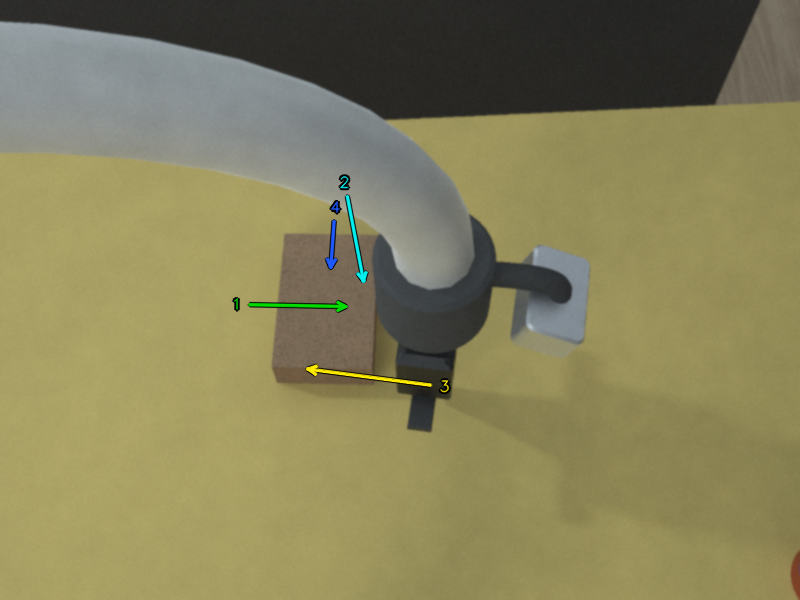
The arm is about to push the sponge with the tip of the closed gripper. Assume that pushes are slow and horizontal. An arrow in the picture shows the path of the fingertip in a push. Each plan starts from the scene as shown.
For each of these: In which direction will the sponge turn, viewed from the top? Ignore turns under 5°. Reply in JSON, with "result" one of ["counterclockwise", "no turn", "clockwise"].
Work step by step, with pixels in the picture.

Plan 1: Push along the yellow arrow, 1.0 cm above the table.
Center of mass: (328, 307)
Path: (430, 385) to (308, 369)
Looking along the push, its line passes 4.6 cm left of the center of mass.
Pushing on the left turns it clockwise.
Answer: {"result": "clockwise"}

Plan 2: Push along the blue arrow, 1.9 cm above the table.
Center of mass: (328, 307)
Path: (334, 221) to (330, 267)
The line of the push goes through the center of mass.
That leaves almost no lever to turn it.
Answer: {"result": "no turn"}
